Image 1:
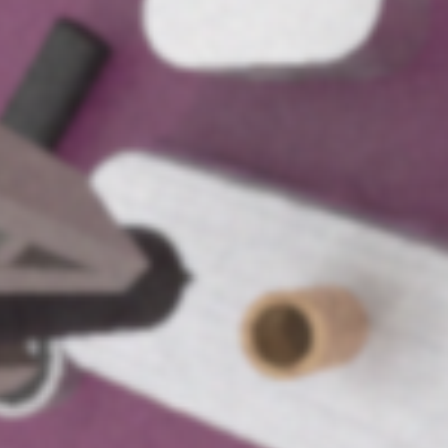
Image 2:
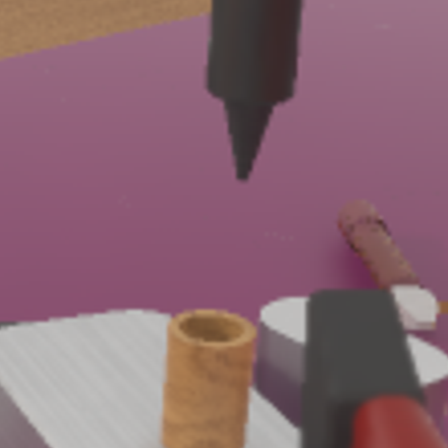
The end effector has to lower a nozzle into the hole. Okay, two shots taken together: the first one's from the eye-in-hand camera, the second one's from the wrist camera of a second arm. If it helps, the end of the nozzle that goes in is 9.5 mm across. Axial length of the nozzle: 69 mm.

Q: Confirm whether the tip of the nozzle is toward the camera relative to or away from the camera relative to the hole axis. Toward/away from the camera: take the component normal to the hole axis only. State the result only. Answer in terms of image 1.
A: away
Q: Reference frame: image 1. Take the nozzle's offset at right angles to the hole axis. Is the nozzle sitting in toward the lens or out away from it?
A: out
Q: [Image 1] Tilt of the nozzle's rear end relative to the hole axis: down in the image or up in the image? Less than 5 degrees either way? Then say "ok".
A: ok
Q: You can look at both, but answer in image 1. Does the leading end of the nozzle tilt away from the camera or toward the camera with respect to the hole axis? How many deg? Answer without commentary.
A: toward, 1 degree
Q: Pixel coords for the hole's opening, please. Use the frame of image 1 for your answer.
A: [281, 335]
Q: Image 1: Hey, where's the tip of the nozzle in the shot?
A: [190, 277]
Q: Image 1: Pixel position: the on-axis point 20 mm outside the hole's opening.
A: [232, 346]
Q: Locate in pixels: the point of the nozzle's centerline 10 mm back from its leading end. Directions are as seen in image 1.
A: [158, 278]
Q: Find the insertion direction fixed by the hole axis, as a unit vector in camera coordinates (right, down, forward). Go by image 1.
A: [0.56, -0.06, 0.83]
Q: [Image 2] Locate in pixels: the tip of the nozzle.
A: [242, 180]
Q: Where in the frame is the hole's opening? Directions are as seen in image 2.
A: [212, 328]
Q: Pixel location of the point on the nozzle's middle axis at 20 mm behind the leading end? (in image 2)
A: [251, 67]
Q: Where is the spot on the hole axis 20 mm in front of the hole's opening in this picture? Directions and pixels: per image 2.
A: [220, 219]
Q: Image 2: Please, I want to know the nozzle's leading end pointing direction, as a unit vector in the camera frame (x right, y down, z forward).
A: [-0.06, 0.90, 0.43]
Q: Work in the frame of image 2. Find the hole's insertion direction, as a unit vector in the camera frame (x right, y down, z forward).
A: [-0.05, 0.89, 0.46]
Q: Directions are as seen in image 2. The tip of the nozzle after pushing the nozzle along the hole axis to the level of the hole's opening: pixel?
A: [232, 303]
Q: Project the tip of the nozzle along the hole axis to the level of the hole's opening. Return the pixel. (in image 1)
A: [251, 271]
